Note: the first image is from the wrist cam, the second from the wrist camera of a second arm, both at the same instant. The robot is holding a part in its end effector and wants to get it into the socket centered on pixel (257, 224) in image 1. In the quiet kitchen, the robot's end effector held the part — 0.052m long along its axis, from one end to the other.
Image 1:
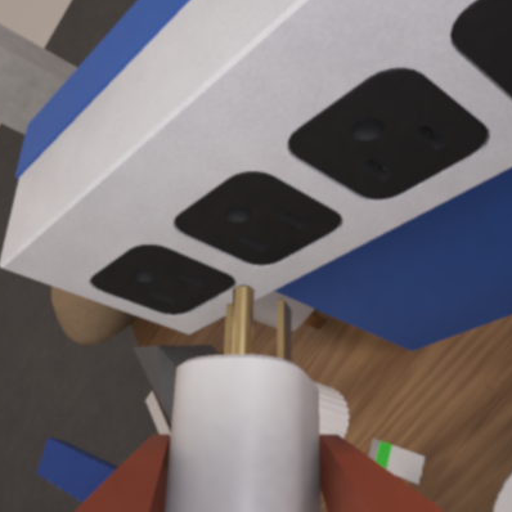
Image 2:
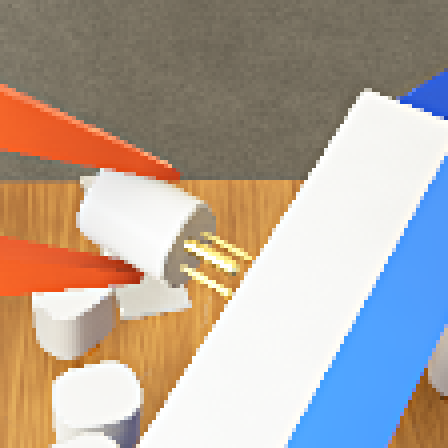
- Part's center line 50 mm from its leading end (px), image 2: (111, 203)
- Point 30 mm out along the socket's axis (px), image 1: (262, 349)
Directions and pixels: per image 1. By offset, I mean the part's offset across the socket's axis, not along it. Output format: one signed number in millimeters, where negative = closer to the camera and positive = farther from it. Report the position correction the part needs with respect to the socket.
-13.9
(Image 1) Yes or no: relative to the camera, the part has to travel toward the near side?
Yes
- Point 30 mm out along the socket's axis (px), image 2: (171, 259)
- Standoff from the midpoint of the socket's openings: 11.2 mm
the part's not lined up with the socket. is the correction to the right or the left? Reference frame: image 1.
to the right
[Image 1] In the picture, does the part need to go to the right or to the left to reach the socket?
It needs to go to the right.
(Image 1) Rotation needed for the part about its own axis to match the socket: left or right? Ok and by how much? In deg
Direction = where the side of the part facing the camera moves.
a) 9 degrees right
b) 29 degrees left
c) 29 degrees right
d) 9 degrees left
b
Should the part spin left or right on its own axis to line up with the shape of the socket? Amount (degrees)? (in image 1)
Left, 29 degrees
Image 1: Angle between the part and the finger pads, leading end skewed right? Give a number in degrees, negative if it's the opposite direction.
+3
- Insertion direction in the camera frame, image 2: [0.86, 0.44, -0.25]
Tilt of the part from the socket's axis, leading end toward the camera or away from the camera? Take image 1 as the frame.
Toward
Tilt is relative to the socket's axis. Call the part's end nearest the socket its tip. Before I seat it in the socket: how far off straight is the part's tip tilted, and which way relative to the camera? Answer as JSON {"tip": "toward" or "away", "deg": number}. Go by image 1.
{"tip": "toward", "deg": 6}
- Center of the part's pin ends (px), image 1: (252, 297)
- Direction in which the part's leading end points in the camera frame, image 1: [0.06, -0.87, 0.49]
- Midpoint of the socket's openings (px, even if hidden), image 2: (260, 300)
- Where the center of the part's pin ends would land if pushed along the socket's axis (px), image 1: (250, 256)
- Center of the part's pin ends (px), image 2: (239, 275)
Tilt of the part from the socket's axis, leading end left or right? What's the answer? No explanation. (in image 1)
Right
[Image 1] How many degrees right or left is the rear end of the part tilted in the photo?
4° left.
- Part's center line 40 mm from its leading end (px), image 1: (246, 483)
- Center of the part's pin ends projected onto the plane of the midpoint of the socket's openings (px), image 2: (272, 290)
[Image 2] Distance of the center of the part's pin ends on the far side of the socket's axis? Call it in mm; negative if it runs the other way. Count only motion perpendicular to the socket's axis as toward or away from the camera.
+13.4
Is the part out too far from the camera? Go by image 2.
Yes
